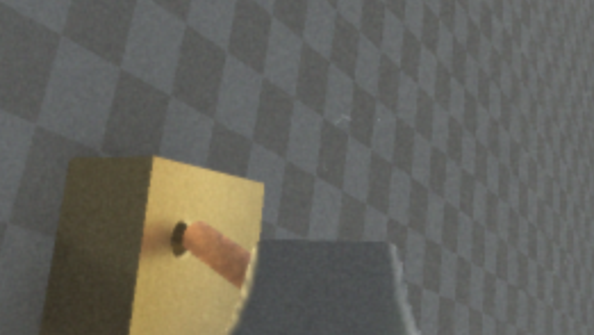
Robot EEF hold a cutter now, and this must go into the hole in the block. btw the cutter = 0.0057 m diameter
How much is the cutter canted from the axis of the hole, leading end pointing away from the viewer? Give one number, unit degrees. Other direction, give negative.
+23
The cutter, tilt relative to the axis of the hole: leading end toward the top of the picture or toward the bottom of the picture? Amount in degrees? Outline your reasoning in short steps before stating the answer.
Leading end at (195, 235)
10 mm back along its center line: (222, 255)
If it were straight, that would be at (241, 236)
The difference has a component of 18.7 px toward the bottom of the picture
At about 6.04 px/mm, that's 18.7 / 6.04 = 3.1 mm
Its back end leans asin(3.1 / 10) = 18° that way, so its leading end points toward the top of the picture
=> 18° up
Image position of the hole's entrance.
(183, 239)
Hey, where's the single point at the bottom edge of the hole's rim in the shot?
(181, 256)
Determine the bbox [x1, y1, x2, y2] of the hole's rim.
[172, 222, 192, 256]
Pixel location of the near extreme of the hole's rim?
(173, 238)
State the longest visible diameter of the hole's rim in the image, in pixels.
34
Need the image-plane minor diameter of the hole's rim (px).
20
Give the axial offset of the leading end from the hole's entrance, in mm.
2.8
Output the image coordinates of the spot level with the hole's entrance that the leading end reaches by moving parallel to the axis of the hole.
(182, 235)
